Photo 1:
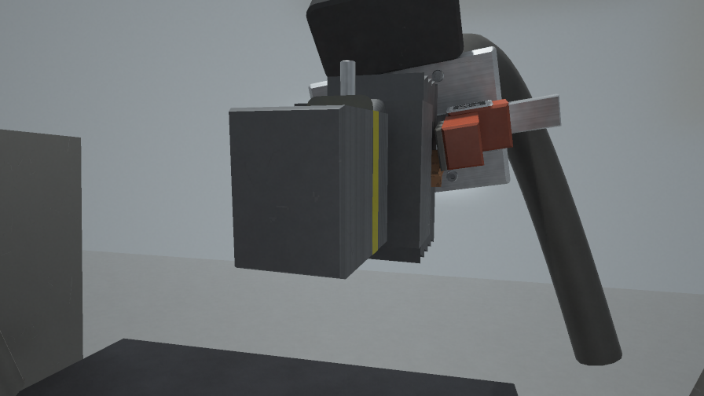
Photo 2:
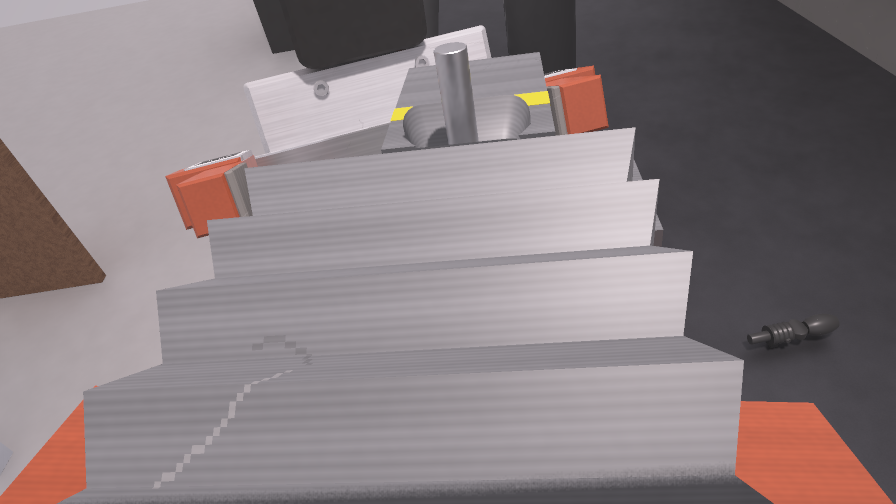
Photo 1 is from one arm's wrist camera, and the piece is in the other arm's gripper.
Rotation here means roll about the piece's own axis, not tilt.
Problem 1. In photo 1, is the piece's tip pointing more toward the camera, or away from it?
toward
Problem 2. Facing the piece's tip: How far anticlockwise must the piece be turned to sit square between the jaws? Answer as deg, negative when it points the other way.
9
